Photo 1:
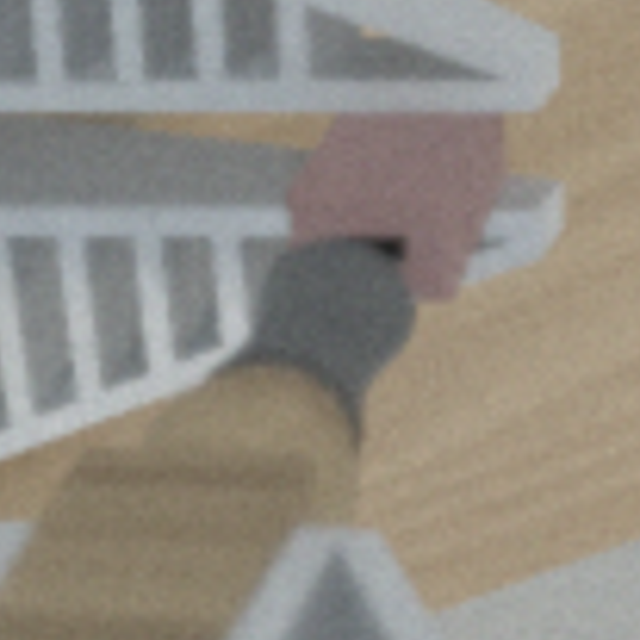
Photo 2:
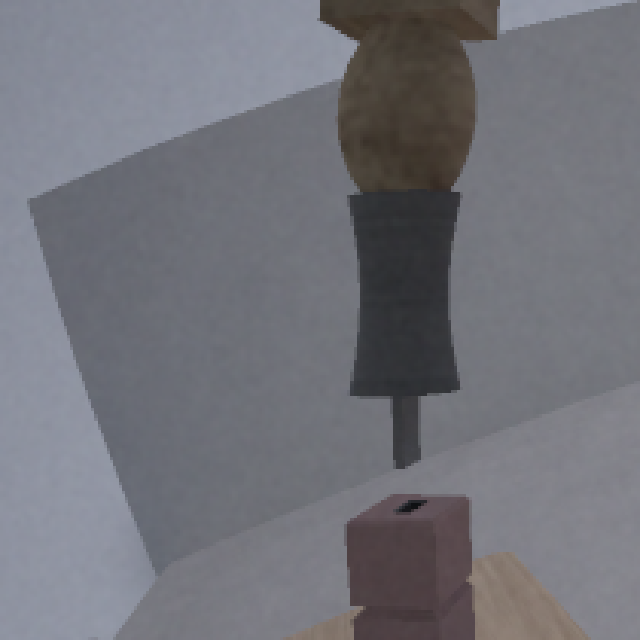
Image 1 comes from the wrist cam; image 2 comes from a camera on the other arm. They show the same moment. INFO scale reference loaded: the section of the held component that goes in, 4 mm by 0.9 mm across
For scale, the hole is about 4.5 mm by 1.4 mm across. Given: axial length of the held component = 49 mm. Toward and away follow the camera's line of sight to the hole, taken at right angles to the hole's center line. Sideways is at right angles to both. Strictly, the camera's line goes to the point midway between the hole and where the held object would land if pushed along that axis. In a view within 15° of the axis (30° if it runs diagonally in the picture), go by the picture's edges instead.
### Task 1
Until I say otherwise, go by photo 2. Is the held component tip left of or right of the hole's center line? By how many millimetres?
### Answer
0.1 mm left
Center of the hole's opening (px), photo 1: (368, 249)
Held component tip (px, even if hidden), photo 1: (357, 269)
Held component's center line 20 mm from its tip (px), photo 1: (280, 415)
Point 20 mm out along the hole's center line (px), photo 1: (295, 391)
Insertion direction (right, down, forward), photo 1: [0.00, -0.47, 0.88]
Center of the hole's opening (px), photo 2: (410, 506)
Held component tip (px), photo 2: (407, 464)
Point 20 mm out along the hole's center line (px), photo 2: (406, 253)
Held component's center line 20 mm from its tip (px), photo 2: (404, 210)
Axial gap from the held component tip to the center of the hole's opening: 3.4 mm
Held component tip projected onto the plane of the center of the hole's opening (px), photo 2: (409, 506)
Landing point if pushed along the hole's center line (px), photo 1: (368, 248)
